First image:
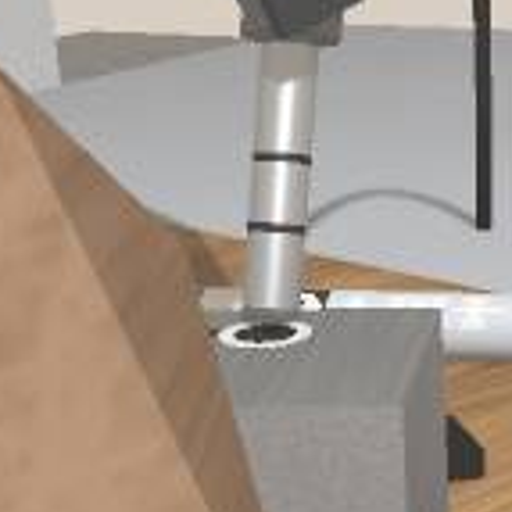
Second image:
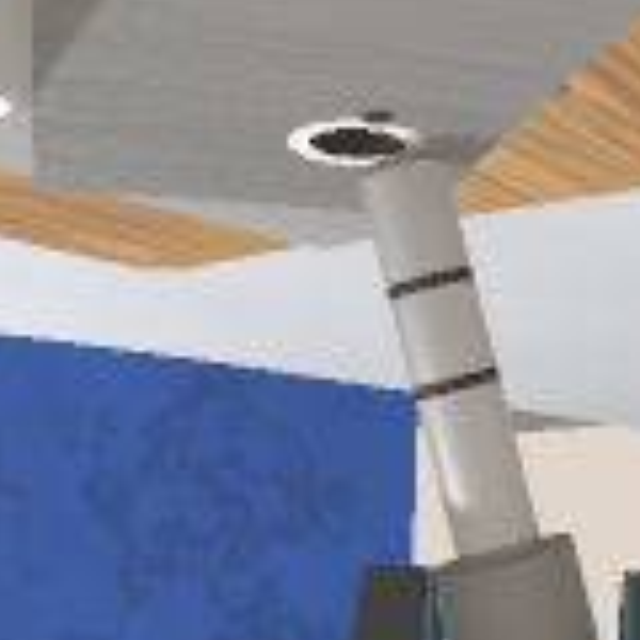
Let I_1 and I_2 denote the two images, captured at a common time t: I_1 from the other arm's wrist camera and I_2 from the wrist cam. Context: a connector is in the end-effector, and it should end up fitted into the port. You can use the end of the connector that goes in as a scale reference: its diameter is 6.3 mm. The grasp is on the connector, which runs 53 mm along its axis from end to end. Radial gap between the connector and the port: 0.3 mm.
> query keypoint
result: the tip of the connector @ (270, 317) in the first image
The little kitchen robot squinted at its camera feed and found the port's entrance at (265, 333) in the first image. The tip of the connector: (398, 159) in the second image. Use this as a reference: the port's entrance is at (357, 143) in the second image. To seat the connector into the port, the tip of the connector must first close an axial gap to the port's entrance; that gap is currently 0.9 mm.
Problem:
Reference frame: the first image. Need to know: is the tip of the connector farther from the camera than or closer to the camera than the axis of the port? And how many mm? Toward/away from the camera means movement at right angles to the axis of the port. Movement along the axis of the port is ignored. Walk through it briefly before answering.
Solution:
The first image: tip at (270, 317), port at (265, 333)
The second image: tip at (398, 159), port at (357, 143)
Let g be the gap along the axis, d the offset away from the first image's camera, and s the offset to the right in the first image
s ≈ 0.7 mm
In the first image it looks 1.7 mm out along the axis: 0.96 g + 0.29 d = 1.7
In the second image it looks 3.0 mm across the axis (right is positive): 1.0 d + 0.02 s = 3.0
Solving: g = 0.9 mm, d = 3.0 mm
Answer: farther, 3.0 mm
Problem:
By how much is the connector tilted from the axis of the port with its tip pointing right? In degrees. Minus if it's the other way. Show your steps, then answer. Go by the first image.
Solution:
Tip at (270, 317)
20 mm back along its center line: (283, 132)
If it were straight, that would be at (257, 133)
The difference has a component of 26.9 px right
At about 9.42 px/mm, that's 26.9 / 9.42 = 2.9 mm
Its tail end leans asin(2.9 / 20) = 8° that way, so its tip points left
Answer: -8
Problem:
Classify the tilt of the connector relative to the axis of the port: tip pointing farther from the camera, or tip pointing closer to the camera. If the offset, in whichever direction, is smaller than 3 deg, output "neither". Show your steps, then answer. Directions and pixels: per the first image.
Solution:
If it were straight, the connector would be seen about 74° from end-on
It's seen about 91° from end-on
Its tail end leans 91 - 74 = 17° farther from the camera, so its tip points closer to the camera
Answer: closer
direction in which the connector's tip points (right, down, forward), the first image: [-0.07, 1.00, 0.06]
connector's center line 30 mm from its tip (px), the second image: (500, 554)
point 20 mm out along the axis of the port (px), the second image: (344, 416)
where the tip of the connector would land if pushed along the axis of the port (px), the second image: (398, 148)
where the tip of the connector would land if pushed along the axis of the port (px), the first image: (270, 325)
